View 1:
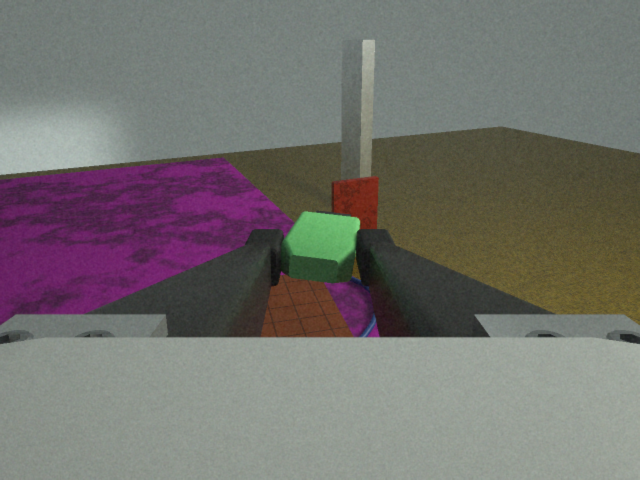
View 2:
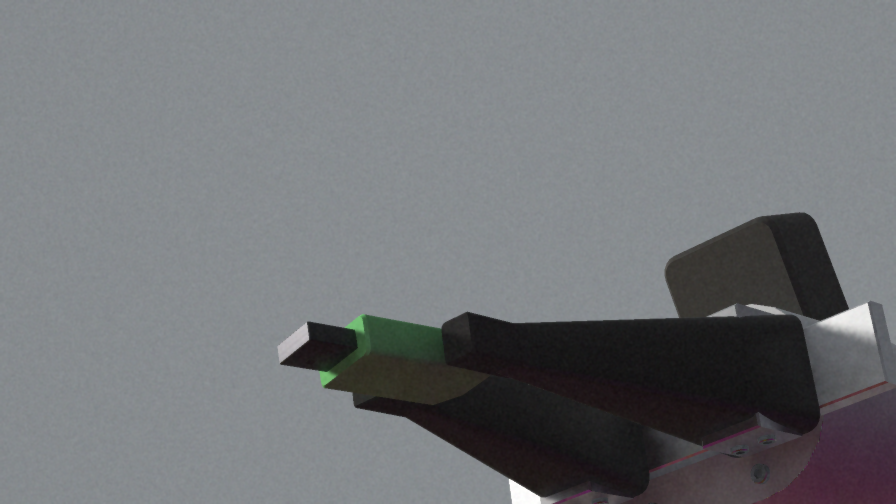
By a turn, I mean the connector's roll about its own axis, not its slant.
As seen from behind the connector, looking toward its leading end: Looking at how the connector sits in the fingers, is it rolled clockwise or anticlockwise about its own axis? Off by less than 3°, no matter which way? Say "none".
Clockwise
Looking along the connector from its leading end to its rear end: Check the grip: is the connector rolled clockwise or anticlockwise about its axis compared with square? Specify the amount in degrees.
Anticlockwise, 5°
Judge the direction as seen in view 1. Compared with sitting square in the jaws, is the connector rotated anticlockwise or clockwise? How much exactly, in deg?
Clockwise, 5°
